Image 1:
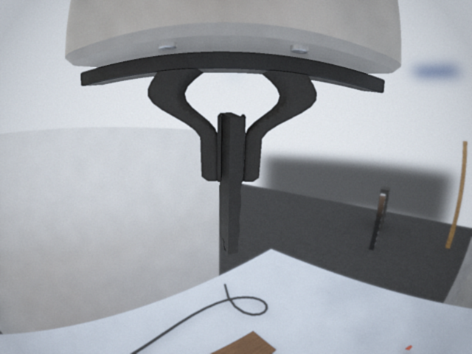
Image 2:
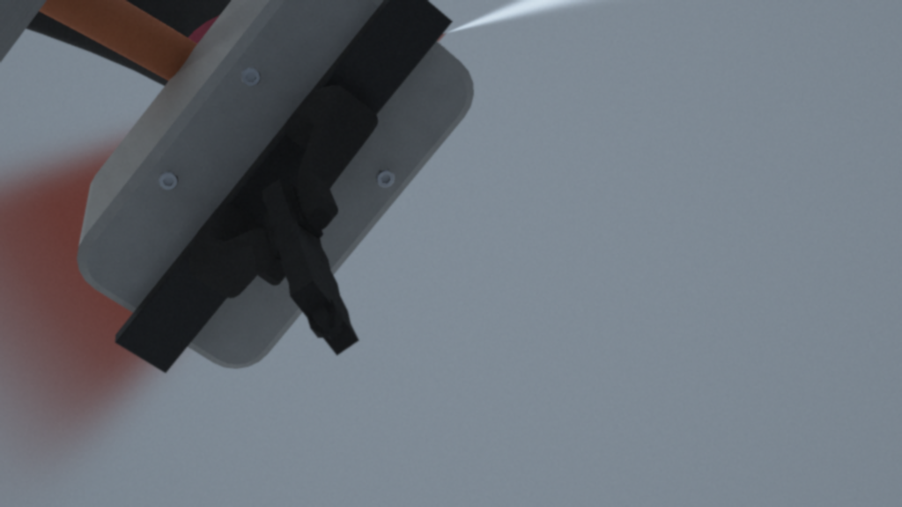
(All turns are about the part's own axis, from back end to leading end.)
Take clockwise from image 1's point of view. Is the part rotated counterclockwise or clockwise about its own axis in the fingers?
Counterclockwise

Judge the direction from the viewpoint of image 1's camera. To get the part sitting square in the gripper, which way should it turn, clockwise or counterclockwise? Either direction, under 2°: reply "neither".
Clockwise

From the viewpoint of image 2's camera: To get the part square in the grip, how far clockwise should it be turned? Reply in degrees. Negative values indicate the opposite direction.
-17

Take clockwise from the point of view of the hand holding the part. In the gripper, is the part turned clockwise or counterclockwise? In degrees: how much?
Counterclockwise, 17°
